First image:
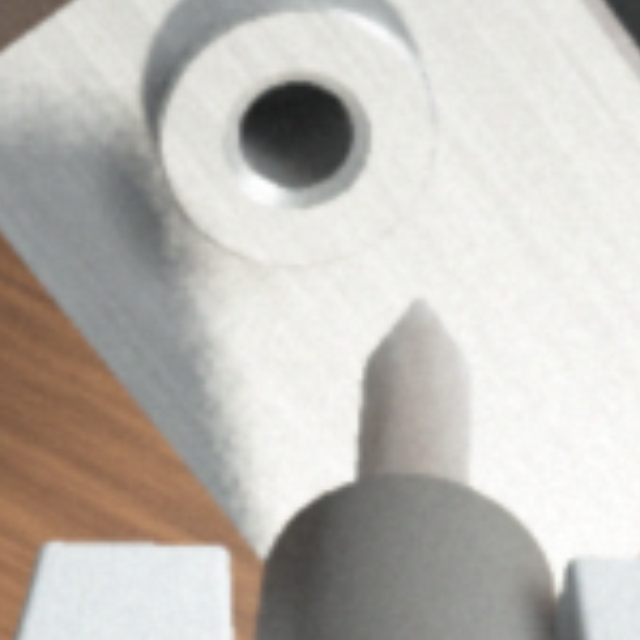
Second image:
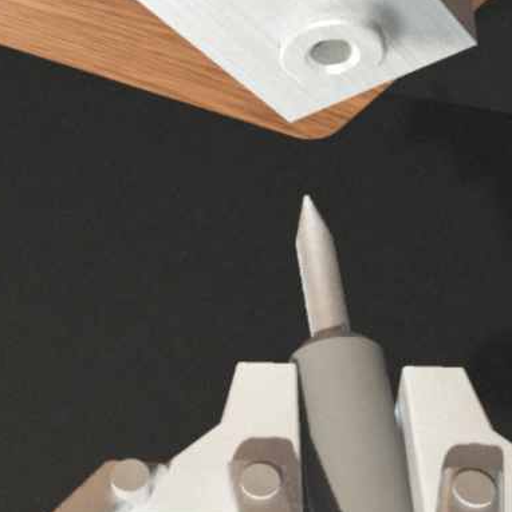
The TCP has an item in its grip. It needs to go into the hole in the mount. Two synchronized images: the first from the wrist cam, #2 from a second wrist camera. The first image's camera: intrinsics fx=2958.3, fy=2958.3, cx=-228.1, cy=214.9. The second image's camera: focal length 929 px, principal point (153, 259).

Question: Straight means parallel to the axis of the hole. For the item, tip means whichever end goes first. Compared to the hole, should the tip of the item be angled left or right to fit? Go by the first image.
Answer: Left.

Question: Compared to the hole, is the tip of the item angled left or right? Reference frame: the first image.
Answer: Right.

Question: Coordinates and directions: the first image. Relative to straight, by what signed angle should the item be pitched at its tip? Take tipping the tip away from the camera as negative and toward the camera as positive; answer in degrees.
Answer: -4.1°

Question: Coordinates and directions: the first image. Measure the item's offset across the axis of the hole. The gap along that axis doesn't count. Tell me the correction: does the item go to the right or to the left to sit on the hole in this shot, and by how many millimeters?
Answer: To the left, 4.5 millimeters

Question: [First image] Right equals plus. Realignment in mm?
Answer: -4.5 mm

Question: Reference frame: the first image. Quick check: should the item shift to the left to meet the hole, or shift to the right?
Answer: It should shift to the left.
